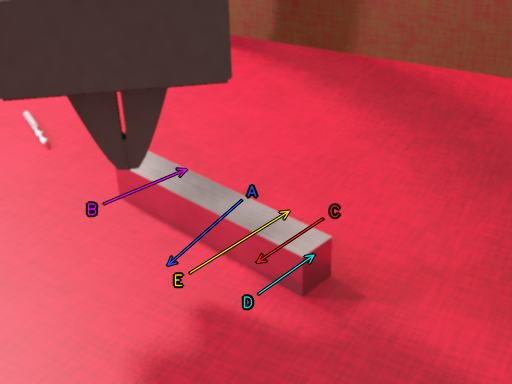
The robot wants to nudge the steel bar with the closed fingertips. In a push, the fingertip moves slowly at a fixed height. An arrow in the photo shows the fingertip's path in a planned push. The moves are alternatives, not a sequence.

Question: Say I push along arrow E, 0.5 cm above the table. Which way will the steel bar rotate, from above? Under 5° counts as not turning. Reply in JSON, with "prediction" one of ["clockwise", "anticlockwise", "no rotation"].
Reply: {"prediction": "anticlockwise"}

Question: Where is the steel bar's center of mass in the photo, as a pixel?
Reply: [214, 214]

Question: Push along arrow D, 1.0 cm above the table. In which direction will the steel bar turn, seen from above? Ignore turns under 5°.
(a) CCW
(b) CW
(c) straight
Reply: a

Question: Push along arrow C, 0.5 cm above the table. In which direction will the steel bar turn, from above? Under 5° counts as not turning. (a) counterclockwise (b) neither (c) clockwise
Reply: c

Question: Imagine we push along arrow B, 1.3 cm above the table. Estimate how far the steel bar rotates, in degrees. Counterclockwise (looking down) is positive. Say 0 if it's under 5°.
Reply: -31
